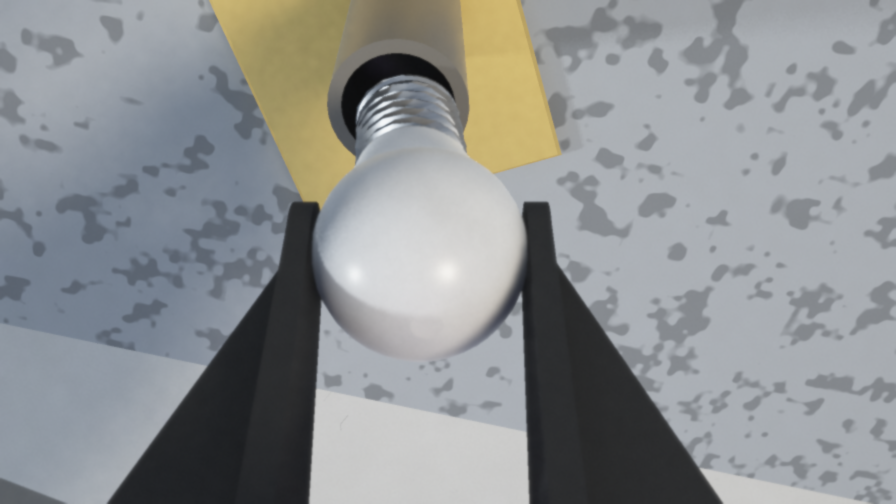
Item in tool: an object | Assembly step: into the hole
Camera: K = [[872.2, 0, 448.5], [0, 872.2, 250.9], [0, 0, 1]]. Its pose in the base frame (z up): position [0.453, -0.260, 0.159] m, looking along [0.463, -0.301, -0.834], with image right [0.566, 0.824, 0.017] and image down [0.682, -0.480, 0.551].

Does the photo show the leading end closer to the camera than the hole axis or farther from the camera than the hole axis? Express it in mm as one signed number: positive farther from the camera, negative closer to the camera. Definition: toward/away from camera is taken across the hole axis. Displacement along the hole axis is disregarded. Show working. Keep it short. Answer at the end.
Leading end at (407, 119), hole at (398, 107)
Gap along the axis ≈ 0.9 mm
Pushed straight in, it lands at (408, 117)
Its miss has a component of 8.6 px farther from the camera
Scale that way ≈ 5.72 px/mm
Offset = 8.6 / 5.72 = 1.5 mm
=> 1.5
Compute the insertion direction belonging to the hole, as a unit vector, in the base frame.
[0.00, 0.00, -1.00]
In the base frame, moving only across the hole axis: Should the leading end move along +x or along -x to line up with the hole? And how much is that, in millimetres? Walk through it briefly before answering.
Move right ≈ -1.6 mm, along [0.64, 0.77, 0.00]
Move farther from the camera ≈ -1.5 mm, along [0.77, -0.64, 0.00]
x: -1.6 × 0.64 + -1.5 × 0.77 = -2.2 mm
=> -x, 2.2 mm
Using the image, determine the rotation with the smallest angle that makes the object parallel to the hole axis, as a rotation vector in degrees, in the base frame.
[1, -6, 0]
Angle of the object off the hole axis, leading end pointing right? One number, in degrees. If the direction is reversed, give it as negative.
-4
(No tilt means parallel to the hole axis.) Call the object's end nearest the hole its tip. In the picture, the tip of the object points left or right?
left
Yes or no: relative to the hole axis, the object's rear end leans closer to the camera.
no
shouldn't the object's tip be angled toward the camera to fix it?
no
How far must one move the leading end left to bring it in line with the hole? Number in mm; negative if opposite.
1.6
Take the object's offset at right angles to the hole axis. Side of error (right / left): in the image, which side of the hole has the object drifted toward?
Right
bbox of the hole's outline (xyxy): [341, 53, 455, 158]
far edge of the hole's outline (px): (395, 158)
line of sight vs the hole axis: 24°
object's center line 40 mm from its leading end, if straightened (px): (400, 258)
